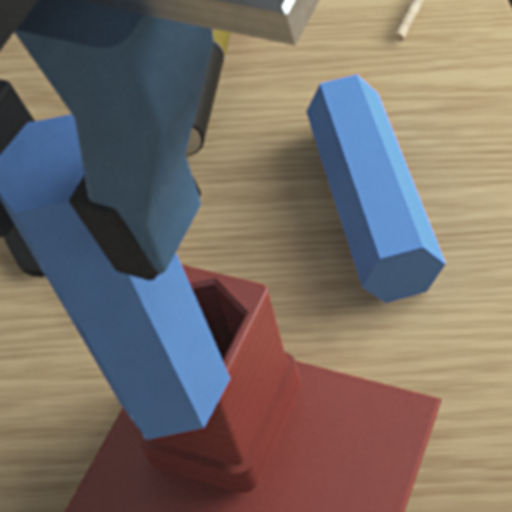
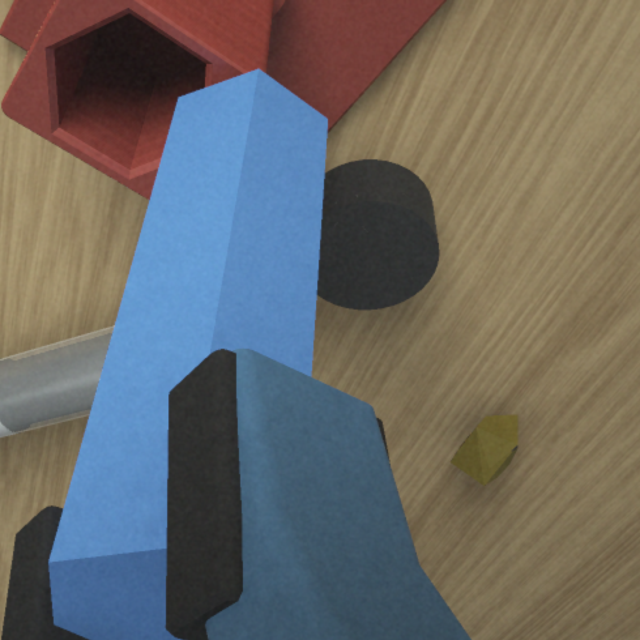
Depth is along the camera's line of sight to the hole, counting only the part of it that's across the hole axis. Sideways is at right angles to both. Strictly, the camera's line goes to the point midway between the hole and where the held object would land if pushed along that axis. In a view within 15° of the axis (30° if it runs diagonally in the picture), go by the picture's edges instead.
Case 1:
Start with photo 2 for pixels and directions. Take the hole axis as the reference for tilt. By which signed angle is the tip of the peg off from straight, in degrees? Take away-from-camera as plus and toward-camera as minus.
-3°
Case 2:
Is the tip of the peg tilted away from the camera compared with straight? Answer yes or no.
no
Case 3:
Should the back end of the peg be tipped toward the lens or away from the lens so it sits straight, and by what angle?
Toward the lens, 3°
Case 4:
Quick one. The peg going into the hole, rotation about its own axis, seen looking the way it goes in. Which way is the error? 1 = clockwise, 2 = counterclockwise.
1
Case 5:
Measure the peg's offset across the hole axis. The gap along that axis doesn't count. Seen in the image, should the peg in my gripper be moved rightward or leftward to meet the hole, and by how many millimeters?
Leftward, 18.1 mm
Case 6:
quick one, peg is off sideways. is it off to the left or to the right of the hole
to the right
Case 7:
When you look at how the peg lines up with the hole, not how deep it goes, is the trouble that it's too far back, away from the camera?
Yes
